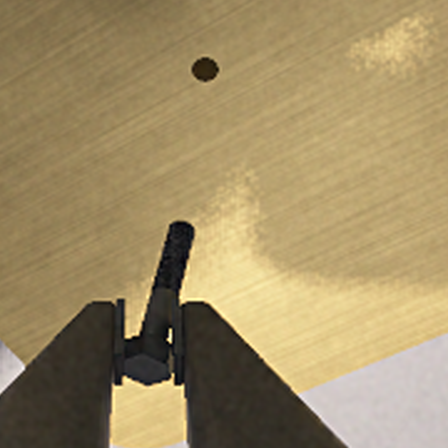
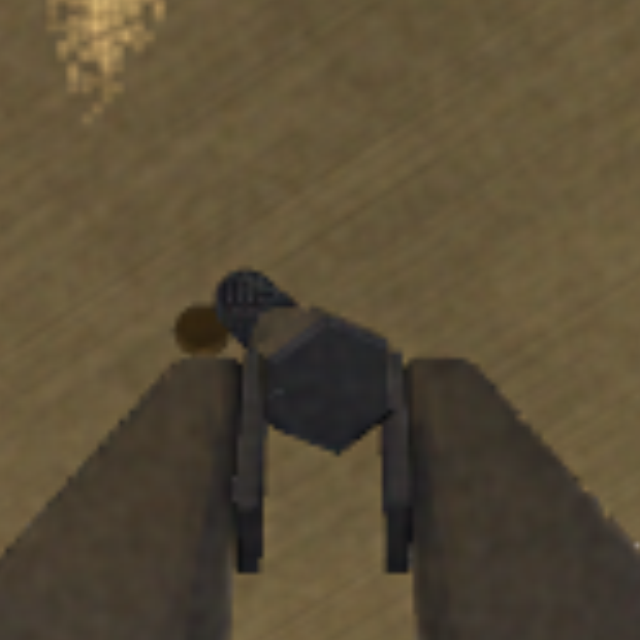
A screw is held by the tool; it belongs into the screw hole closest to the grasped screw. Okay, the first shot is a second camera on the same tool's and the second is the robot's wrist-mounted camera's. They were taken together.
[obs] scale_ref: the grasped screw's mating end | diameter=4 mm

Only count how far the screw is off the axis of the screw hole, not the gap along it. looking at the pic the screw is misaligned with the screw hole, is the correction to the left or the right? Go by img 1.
to the right
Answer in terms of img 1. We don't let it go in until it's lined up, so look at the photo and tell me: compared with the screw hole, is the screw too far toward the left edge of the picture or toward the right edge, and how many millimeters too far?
Toward the left edge, 2.3 mm
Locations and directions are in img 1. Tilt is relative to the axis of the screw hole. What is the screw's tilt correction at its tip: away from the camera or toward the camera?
The tip needs 7° away from the camera.
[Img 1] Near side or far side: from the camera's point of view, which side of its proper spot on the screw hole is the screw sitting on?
Far side
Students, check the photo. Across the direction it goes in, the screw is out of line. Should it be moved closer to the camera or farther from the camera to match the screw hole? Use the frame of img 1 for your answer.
Closer
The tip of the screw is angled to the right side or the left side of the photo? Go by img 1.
It is angled to the right side.
